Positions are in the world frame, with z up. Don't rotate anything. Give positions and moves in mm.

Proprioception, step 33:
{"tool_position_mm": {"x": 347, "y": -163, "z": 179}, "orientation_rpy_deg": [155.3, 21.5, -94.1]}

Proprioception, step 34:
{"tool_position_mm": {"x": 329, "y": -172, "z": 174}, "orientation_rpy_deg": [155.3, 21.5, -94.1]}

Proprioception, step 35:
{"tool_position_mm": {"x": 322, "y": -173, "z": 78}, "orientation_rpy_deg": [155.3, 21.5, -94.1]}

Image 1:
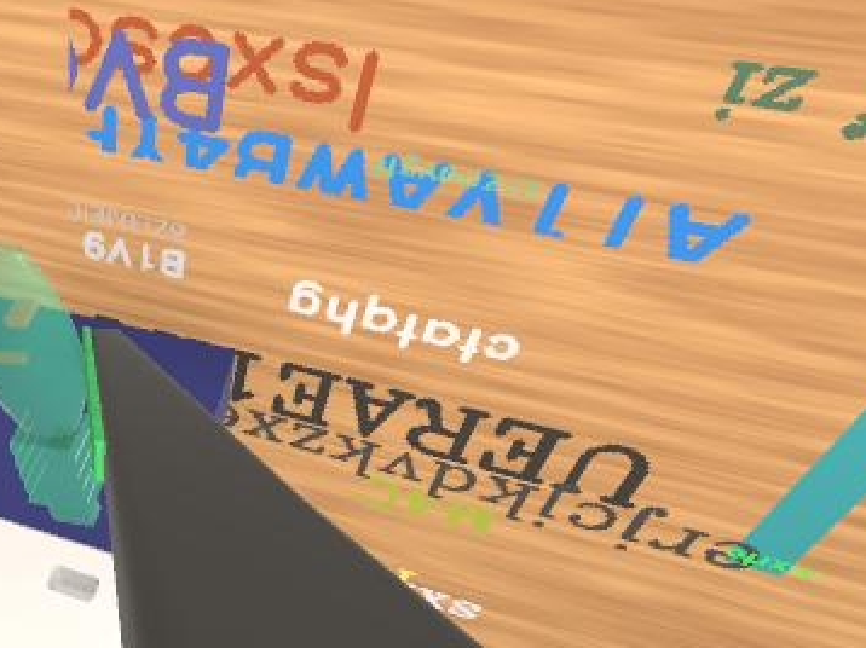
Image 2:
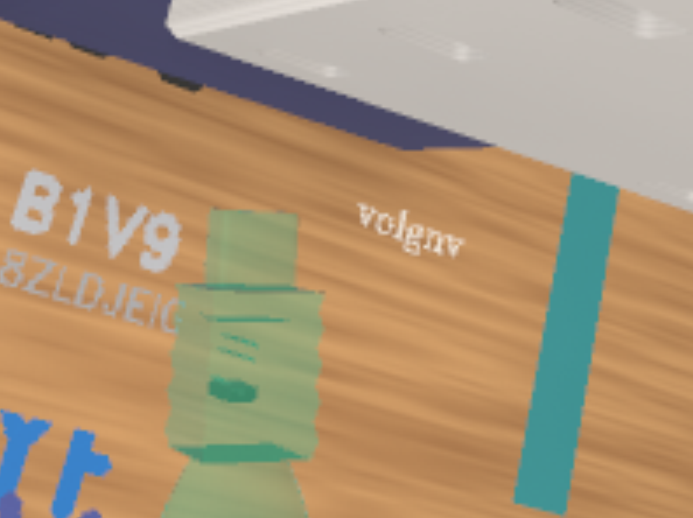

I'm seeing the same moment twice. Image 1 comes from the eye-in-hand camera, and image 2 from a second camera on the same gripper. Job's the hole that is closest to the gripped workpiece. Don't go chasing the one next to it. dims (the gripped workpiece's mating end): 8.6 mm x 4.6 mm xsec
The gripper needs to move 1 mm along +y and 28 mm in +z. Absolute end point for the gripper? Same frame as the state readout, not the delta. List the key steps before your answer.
Now at {"x": 322, "y": -173, "z": 78}
Move by {"x": 0, "y": 1, "z": 28}
x: 322 + 0 = 322
y: -173 + 1 = -172
z: 78 + 28 = 106
Final answer: {"x": 322, "y": -172, "z": 106}

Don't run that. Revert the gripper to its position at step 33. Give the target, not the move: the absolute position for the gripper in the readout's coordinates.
{"x": 347, "y": -163, "z": 179}
